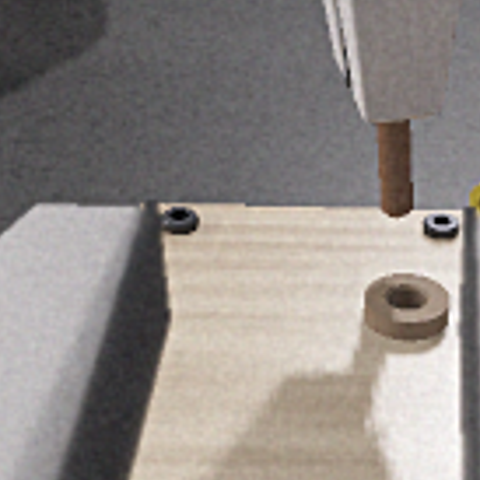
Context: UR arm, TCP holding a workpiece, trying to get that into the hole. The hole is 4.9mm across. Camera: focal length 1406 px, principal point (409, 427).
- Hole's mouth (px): (407, 297)
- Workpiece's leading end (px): (397, 212)
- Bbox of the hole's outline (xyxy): [387, 286, 427, 308]
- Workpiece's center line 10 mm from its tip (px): (394, 140)
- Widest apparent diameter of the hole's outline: 40 px
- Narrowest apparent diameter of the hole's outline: 22 px
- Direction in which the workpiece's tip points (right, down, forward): [0.03, 0.78, 0.62]
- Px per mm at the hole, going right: 8.1
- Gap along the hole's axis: 6.5 mm
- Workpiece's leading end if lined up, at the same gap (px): (410, 252)
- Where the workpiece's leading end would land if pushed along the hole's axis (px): (394, 256)
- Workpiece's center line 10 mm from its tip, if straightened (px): (401, 141)
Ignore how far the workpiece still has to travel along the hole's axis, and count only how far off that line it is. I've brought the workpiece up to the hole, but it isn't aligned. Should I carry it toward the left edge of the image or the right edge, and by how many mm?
The right edge, 1.9 mm
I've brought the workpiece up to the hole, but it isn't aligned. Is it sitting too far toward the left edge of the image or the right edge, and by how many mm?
The left edge, 1.9 mm
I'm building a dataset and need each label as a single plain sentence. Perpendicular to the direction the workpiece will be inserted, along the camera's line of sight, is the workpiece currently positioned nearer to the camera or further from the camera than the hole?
It is positioned further from the camera.
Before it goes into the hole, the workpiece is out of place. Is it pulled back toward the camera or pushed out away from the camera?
Pushed out
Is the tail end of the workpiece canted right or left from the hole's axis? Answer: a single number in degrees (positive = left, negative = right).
5
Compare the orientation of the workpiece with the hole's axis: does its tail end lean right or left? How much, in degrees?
Left, 5 degrees
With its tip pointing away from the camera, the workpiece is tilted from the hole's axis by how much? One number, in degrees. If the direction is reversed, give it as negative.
-1
